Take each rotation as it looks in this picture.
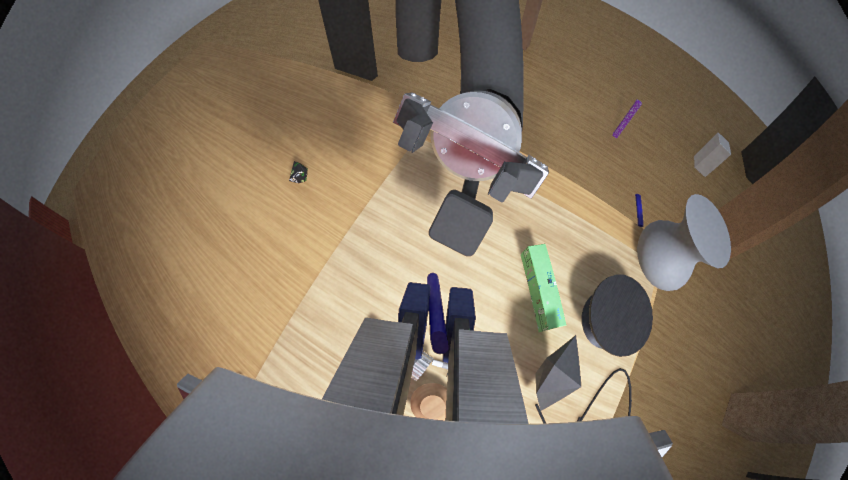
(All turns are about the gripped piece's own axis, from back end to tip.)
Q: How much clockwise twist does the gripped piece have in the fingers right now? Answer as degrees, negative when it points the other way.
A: -15
